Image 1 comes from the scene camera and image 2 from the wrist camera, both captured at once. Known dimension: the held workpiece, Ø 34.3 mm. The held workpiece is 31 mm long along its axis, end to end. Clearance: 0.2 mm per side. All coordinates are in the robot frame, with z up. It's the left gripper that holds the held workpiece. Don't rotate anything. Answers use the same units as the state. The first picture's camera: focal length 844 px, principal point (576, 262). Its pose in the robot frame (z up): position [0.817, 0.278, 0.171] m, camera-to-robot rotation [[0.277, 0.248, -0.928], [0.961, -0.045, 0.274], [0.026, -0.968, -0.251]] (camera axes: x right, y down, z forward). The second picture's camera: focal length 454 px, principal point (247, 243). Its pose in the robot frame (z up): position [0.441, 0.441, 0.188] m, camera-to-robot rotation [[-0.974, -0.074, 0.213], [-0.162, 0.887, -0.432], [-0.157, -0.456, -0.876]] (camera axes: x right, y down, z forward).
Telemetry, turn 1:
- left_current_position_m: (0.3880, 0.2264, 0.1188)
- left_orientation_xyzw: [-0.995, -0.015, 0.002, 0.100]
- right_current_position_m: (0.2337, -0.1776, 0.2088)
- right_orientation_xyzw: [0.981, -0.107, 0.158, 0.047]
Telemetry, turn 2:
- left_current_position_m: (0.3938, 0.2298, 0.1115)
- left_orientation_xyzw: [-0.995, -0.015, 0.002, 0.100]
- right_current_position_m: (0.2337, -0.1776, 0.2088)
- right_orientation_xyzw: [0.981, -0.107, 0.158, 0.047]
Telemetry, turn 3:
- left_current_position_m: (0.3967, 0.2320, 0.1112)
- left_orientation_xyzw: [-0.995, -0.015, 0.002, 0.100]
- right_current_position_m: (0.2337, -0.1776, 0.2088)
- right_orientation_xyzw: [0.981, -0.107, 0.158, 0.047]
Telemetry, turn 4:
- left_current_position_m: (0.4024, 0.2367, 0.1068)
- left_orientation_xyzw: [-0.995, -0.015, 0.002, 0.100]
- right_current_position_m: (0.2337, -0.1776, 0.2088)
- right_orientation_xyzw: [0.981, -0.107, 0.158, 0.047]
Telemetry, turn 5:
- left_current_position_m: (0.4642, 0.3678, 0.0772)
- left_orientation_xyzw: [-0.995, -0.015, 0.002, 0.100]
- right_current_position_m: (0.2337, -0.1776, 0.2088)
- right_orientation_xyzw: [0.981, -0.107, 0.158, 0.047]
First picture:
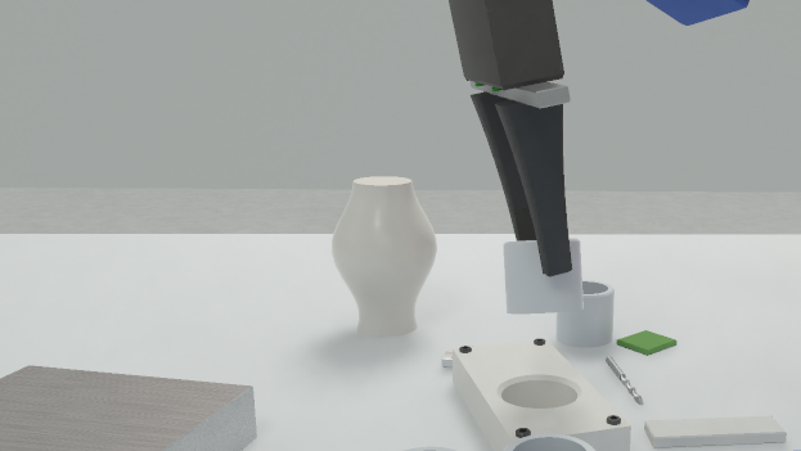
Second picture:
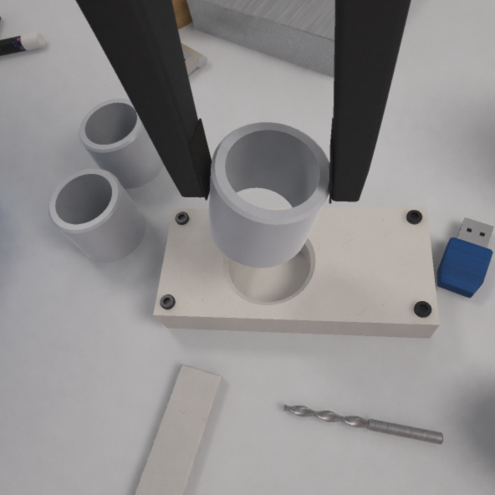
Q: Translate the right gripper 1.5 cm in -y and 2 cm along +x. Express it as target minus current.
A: (0.0200, -0.0150, 0.0000)
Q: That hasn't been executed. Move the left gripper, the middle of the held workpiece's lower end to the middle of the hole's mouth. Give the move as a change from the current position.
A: (0.0015, -0.0024, -0.0374)
